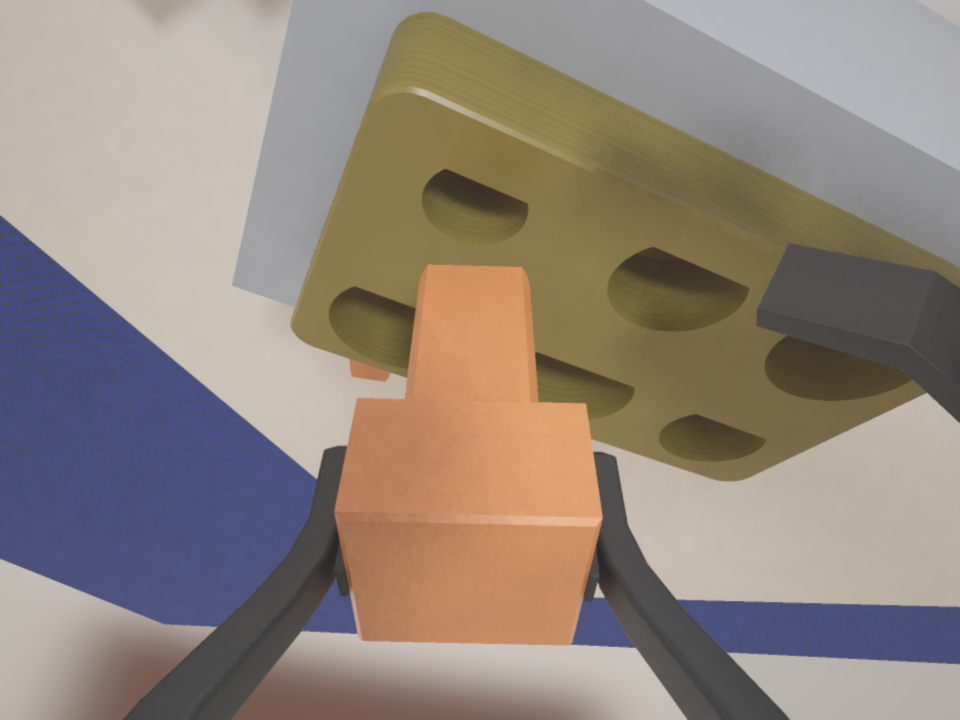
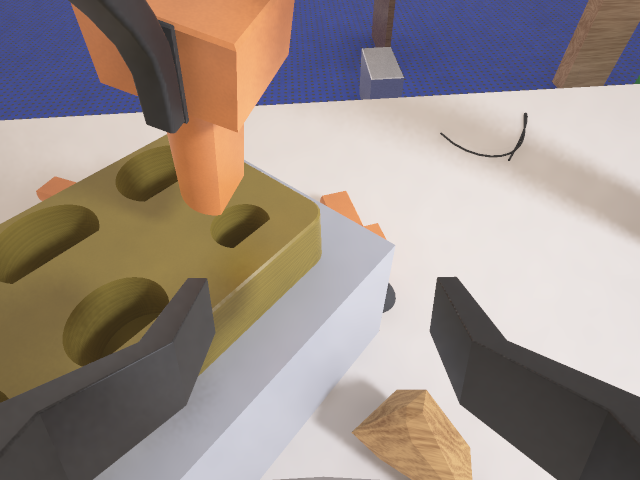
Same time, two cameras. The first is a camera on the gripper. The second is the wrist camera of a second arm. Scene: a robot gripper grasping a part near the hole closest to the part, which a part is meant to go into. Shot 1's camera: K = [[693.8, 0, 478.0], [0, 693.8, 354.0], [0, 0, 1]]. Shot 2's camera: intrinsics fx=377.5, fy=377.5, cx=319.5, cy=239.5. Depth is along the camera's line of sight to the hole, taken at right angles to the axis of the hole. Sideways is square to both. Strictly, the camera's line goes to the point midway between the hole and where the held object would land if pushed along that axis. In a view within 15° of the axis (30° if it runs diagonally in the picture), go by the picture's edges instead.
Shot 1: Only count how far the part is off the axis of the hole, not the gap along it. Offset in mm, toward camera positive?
-5 mm
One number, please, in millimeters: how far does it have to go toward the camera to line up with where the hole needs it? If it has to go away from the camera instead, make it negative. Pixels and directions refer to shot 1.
+5 mm
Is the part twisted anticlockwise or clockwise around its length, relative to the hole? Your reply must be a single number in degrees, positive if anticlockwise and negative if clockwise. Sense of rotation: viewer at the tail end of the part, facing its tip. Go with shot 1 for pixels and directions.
+23.2
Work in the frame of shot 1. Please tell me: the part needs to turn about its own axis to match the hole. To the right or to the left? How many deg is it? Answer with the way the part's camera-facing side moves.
right, 23.2°
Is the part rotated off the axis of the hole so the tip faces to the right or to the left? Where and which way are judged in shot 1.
left
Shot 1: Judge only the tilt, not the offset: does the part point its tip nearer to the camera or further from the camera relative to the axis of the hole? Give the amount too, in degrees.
further, 14.6°
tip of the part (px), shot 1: [474, 292]
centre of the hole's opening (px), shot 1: [474, 206]
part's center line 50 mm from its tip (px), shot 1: [470, 428]
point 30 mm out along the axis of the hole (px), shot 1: [460, 286]
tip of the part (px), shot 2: [215, 187]
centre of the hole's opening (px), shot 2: [240, 225]
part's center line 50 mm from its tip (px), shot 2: [206, 98]
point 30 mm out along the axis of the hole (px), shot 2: [228, 180]
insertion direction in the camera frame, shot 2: [0.03, 0.65, 0.76]
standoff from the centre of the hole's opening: 27 mm
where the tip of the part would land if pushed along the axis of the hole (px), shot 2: [227, 227]
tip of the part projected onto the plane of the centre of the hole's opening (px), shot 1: [485, 222]
